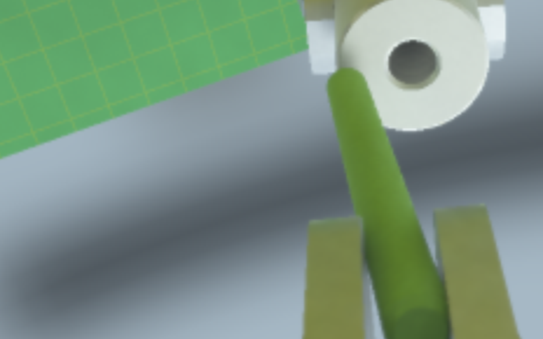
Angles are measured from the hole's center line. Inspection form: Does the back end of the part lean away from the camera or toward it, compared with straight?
The back end leans 13° toward the camera.

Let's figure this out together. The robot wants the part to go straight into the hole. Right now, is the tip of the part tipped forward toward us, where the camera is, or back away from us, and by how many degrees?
Back away from us, 13 degrees.

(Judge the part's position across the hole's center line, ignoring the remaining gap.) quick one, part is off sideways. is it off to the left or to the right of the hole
to the left

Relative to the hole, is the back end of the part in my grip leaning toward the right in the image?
Yes

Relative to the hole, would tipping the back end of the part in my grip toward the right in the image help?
No

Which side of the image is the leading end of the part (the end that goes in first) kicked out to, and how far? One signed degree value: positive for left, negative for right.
4°

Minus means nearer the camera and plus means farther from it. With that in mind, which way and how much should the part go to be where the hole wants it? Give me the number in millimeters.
-1.4 mm
